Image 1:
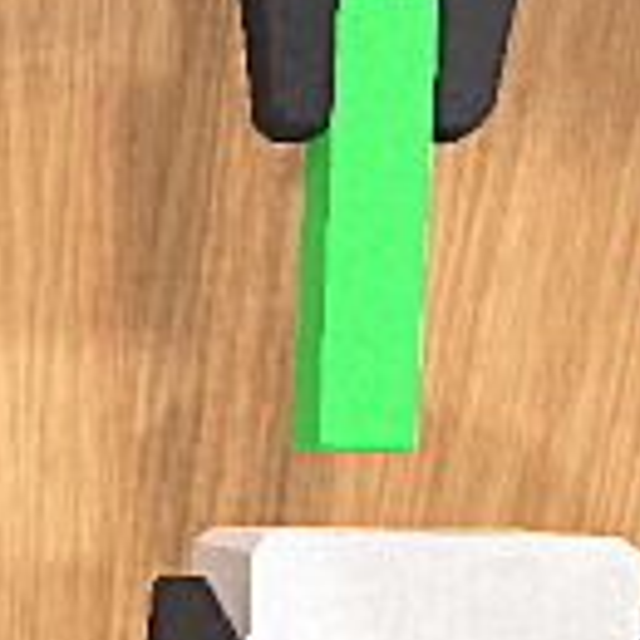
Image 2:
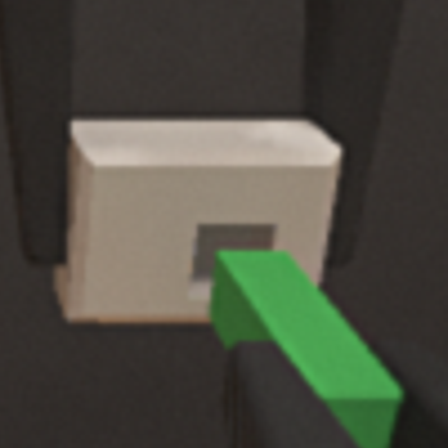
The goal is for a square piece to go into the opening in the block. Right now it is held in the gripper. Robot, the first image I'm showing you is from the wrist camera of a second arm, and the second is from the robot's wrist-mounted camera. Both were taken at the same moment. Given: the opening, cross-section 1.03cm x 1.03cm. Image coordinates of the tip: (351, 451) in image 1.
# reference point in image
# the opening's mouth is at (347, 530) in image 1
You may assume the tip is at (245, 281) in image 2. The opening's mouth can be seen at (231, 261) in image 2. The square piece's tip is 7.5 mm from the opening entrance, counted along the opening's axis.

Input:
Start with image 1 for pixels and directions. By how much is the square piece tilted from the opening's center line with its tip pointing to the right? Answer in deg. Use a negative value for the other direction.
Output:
0
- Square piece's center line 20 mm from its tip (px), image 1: (361, 240)
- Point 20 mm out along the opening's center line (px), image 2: (271, 319)
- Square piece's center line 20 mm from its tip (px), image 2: (289, 344)
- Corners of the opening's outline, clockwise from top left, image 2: (198, 225), (275, 225), (264, 296), (189, 296)
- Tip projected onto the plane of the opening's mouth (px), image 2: (231, 261)
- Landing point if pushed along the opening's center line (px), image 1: (347, 530)
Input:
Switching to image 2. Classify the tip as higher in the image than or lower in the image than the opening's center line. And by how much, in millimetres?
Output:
0.0 mm
